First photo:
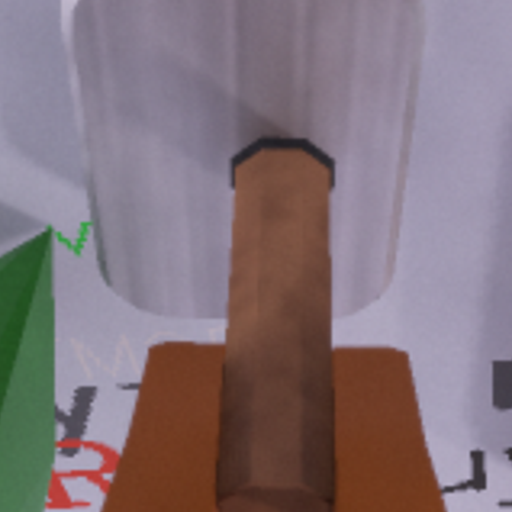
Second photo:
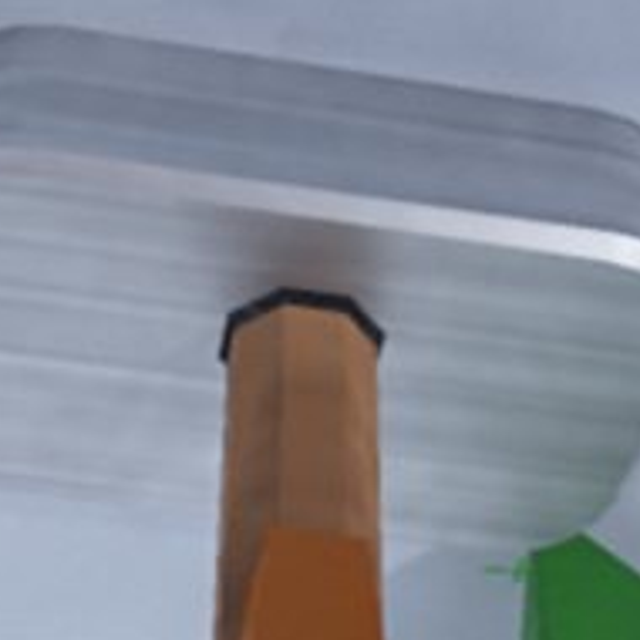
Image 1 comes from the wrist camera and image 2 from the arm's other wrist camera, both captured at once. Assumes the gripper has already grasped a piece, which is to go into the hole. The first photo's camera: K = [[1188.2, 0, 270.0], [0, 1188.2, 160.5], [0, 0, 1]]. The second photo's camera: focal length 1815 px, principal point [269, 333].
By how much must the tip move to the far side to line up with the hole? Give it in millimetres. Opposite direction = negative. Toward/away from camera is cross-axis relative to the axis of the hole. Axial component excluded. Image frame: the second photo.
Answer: 0.0
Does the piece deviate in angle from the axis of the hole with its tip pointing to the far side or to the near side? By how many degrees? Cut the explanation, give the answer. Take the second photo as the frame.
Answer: 0 degrees
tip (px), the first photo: [282, 179]
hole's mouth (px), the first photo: [282, 174]
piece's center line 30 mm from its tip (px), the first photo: [275, 493]
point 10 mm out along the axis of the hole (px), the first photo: [280, 263]
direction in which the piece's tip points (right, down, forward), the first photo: [0.02, -0.73, 0.69]
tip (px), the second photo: [301, 354]
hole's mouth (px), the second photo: [301, 346]
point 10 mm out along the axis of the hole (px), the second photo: [299, 482]
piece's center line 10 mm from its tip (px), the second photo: [299, 492]
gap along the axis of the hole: 0.6 mm
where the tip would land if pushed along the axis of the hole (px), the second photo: [301, 346]
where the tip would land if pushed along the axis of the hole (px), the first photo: [282, 174]
